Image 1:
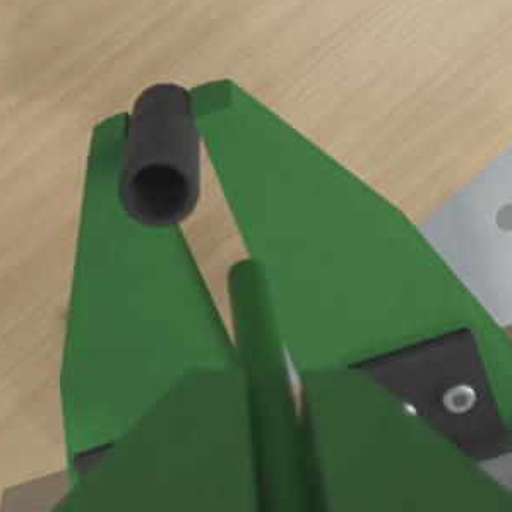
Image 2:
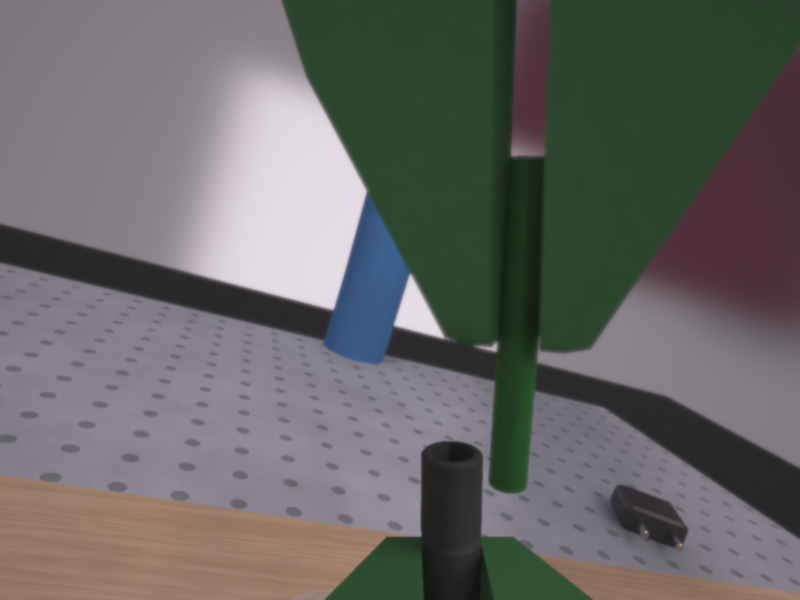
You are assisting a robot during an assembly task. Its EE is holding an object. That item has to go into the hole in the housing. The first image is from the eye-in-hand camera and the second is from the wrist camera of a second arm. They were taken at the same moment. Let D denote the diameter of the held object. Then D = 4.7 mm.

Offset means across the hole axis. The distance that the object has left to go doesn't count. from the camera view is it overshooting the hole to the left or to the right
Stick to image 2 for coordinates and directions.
to the right

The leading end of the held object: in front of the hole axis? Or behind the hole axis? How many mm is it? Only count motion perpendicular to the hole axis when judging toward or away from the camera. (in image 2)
11.3 mm in front

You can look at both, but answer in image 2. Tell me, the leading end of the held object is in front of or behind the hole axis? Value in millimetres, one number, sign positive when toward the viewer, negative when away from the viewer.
+11.3

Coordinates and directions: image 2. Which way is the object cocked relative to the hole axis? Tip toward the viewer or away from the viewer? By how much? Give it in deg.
4° away

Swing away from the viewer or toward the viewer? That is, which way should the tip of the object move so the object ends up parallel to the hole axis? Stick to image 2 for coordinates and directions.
Toward

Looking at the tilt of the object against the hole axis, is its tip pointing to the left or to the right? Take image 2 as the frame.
Left

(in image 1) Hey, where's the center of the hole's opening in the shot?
[158, 191]

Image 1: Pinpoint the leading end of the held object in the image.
[247, 277]

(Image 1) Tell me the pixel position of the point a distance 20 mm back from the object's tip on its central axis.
[269, 408]

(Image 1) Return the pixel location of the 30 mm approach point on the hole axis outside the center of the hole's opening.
[142, 364]

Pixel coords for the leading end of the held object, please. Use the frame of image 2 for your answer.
[507, 482]

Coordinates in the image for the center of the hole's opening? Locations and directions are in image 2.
[452, 452]

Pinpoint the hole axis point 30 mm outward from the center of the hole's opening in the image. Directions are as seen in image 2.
[454, 243]

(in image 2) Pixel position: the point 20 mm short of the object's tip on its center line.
[519, 324]

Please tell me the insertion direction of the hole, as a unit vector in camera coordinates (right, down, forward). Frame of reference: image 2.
[0.00, 0.99, 0.15]

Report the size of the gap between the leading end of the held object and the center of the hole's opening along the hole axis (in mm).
1.4

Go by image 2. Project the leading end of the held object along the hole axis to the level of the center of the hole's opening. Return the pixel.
[507, 494]

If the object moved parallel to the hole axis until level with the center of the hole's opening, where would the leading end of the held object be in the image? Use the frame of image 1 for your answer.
[247, 270]

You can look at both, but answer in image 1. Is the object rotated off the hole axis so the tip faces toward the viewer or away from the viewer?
Toward

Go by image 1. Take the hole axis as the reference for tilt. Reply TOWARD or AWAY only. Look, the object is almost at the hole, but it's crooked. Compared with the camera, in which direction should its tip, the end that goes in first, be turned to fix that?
AWAY
